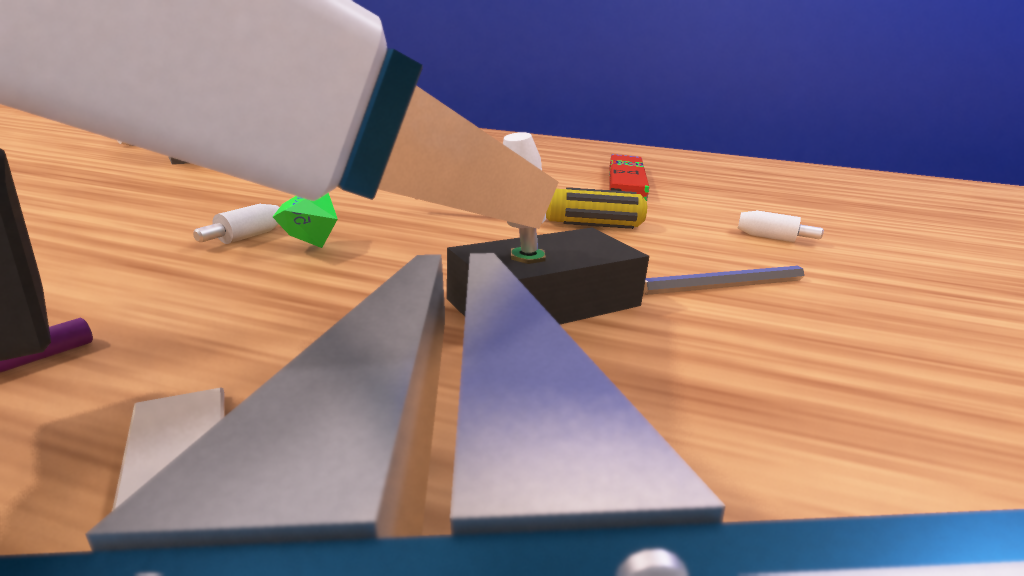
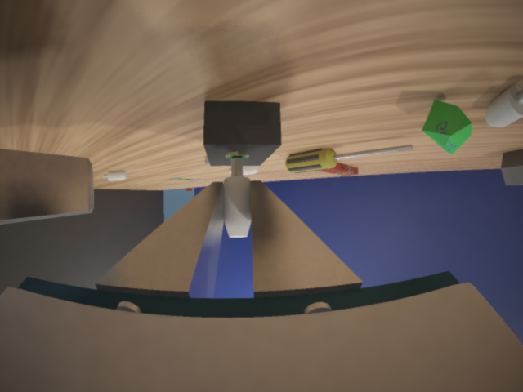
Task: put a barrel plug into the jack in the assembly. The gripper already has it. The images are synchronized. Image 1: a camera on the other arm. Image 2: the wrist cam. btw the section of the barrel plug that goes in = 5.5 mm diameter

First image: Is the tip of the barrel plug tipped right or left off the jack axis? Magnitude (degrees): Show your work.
Tip at [529, 250]
30 mm back along its center line: [520, 160]
If it were straight, that would be at [537, 157]
The difference has a component of 16.5 px left
At about 3.37 px/mm, that's 16.5 / 3.37 = 4.9 mm
Its rear end leans asin(4.9 / 30) = 9° that way, so its tip points right
Final answer: Right, 9°
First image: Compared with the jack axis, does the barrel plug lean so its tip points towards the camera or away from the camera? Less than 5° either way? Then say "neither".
Away
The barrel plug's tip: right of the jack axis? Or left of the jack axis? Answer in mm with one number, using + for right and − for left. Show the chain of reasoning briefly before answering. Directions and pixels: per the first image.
Tip at [529, 250], jack at [528, 252]
Gap along the axis ≈ 0.5 mm
Pushed straight in, it lands at [529, 252]
Its miss has a component of 1.7 px right
Scale that way ≈ 3.12 px/mm
Offset = 1.7 / 3.12 = 0.5 mm
Final answer: 0.5
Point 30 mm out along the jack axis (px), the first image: [535, 159]
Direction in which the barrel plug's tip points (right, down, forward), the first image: [0.11, 0.85, 0.51]
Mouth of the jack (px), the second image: [236, 156]
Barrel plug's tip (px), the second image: [237, 158]
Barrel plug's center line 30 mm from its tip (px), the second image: [237, 220]
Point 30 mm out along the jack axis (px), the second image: [238, 220]
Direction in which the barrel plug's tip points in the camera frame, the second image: [-0.04, -0.97, 0.23]
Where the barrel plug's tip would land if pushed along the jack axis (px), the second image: [236, 157]
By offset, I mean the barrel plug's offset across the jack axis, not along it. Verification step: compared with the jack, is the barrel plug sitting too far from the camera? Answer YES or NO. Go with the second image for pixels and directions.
YES
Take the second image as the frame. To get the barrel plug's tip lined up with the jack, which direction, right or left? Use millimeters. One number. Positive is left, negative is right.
0.0
